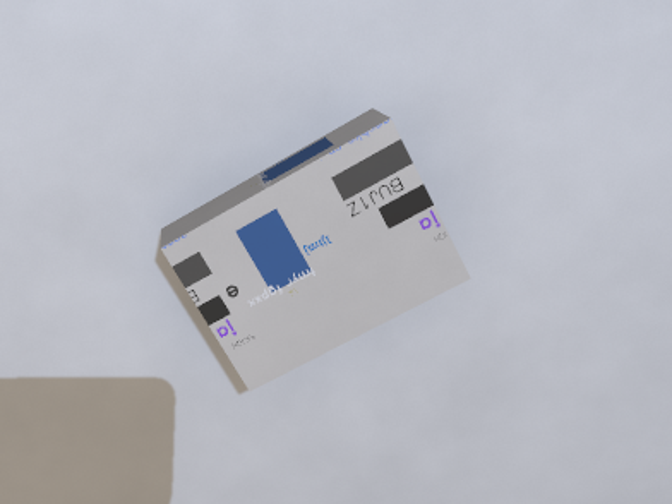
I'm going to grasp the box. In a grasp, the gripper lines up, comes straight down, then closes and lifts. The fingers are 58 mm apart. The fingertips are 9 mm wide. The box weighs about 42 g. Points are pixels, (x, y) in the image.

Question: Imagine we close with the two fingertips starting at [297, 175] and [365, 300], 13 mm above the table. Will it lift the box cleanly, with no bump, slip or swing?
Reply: No
